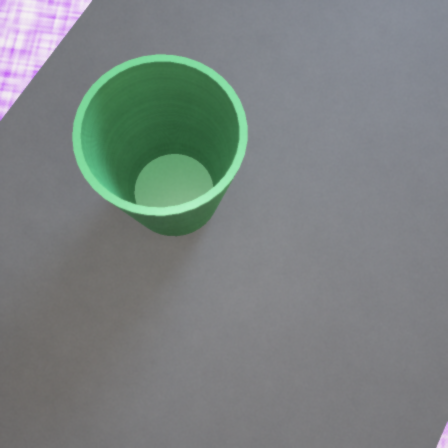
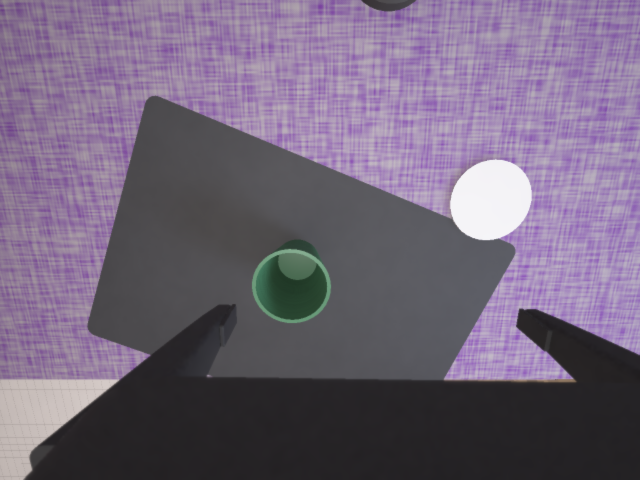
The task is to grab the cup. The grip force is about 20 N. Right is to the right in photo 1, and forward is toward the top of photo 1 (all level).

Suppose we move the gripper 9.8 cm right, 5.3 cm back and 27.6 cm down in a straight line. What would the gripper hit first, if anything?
The cup
